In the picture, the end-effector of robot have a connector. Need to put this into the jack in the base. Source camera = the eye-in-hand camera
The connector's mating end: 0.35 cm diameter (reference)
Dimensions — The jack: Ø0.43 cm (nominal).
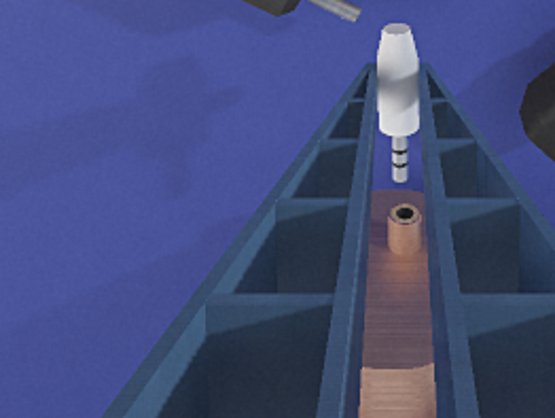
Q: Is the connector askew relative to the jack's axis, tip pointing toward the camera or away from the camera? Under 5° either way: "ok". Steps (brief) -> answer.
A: If it were straight, the connector would be seen about 53° from end-on
It's seen about 55° from end-on
Its back end leans 55 - 53 = 2° away from the camera, so its tip points toward the camera
So: ok
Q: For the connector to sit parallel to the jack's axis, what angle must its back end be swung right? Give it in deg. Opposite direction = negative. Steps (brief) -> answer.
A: Tip at (400, 179)
30 mm back along its center line: (397, 60)
If it were straight, that would be at (400, 62)
The difference has a component of 3.2 px left
At about 4.63 px/mm, that's 3.2 / 4.63 = 0.7 mm
Its back end leans asin(0.7 / 30) = 1° that way, so its tip points right
So: 1
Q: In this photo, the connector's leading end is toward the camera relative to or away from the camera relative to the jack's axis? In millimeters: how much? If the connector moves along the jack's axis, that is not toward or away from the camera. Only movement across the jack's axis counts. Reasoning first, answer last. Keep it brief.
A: Tip at (400, 179), jack at (404, 213)
Gap along the axis ≈ 14.5 mm
Pushed straight in, it lands at (400, 231)
Its miss has a component of 18.0 px toward the camera
Scale that way ≈ 2.88 px/mm
Offset = 18.0 / 2.88 = 6.2 mm
So: Toward, 6.2 mm
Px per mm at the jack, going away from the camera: 2.8
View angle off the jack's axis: 51°
